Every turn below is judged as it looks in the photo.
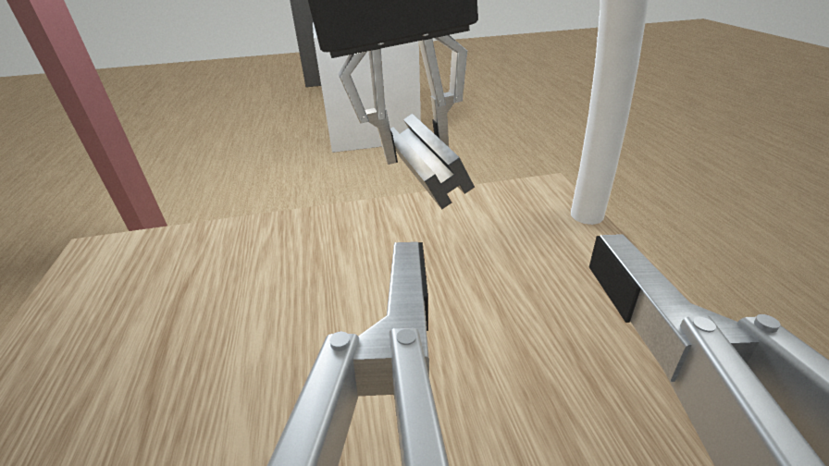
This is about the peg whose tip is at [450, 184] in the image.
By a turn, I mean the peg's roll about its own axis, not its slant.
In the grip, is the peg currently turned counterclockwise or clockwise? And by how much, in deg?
Counterclockwise, 20.7°

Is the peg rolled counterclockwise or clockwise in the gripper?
Counterclockwise
